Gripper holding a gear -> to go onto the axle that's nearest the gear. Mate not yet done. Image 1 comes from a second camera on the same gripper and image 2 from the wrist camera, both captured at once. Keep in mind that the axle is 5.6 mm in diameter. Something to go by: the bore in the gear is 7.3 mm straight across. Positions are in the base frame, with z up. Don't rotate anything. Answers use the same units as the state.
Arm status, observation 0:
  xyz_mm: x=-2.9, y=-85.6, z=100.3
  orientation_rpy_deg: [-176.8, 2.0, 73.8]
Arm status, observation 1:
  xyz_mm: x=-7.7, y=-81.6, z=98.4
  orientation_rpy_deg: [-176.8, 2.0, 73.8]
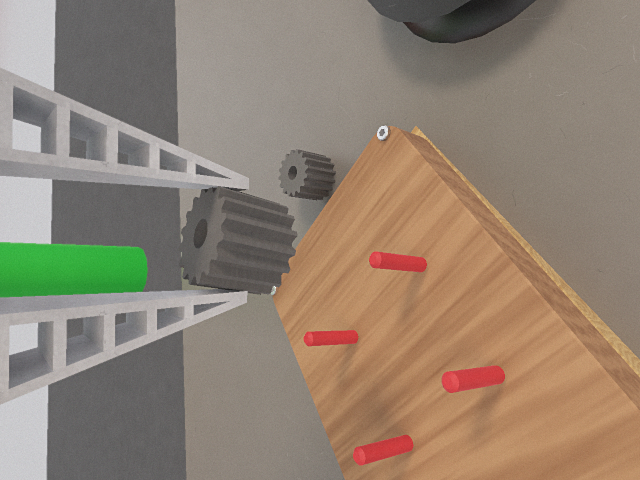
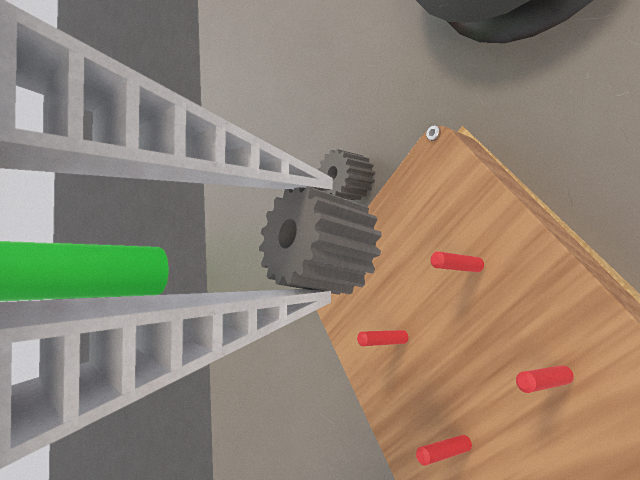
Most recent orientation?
[-176.8, 2.0, 73.8]
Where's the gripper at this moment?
x=-7.7, y=-81.6, z=98.4
